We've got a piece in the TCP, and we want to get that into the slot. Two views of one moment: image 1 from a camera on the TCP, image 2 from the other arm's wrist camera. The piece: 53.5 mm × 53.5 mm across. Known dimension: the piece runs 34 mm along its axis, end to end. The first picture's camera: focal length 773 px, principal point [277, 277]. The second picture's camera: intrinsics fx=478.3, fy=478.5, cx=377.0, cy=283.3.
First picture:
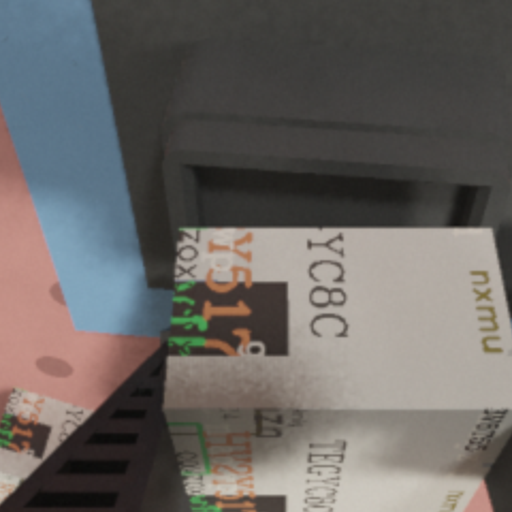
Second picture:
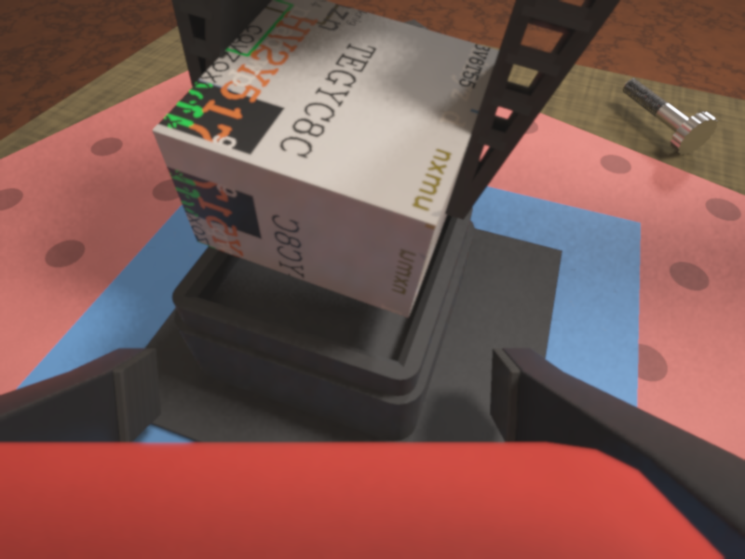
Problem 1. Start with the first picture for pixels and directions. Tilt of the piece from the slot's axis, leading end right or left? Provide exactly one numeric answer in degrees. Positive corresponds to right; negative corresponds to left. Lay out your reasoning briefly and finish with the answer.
Leading end at [327, 310]
30 mm back along its center line: [333, 453]
If it were straight, that would be at [316, 445]
The difference has a component of 17.2 px right
At about 5.67 px/mm, that's 17.2 / 5.67 = 3.0 mm
Its back end leans asin(3.0 / 30) = 6° that way, so its leading end points left
So: -6

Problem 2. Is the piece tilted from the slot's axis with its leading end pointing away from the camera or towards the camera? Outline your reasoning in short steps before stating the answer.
If it were straight, the piece would be seen about 53° from end-on
It's seen about 58° from end-on
Its back end leans 58 - 53 = 5° away from the camera, so its leading end points towards the camera
So: towards

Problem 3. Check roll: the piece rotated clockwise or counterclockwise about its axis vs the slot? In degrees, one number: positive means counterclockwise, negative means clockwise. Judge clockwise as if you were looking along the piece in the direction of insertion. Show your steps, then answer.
Across its leading end, its midline runs from [193, 310] to [460, 310]
Matched to the slot, that would run from [193, 310] to [460, 310]
So it's rolled about 0°
So: 0

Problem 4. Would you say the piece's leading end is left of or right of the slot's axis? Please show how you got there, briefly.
Leading end at [327, 310], slot at [325, 275]
Gap along the axis ≈ 13.4 mm
Pushed straight in, it lands at [331, 260]
Its miss has a component of 4.1 px right
Scale that way ≈ 4.69 px/mm
Offset = 4.1 / 4.69 = 0.9 mm
So: right

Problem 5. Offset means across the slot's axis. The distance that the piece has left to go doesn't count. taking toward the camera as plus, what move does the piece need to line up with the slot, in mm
-5.1 mm

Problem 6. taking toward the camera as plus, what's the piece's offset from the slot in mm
+5.1 mm

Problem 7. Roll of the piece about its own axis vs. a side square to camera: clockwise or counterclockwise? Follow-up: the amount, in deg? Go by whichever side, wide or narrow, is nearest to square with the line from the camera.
clockwise, 4 degrees
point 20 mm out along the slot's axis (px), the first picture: [319, 351]
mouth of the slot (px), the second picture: [335, 246]
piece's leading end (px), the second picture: [343, 198]
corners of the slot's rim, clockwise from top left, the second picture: [289, 165], [454, 206], [398, 357], [194, 292]
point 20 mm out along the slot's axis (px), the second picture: [330, 190]
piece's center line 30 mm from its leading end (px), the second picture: [346, 102]
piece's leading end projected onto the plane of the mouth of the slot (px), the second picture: [344, 234]

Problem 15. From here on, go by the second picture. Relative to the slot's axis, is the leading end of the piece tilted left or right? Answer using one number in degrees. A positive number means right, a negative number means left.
-3
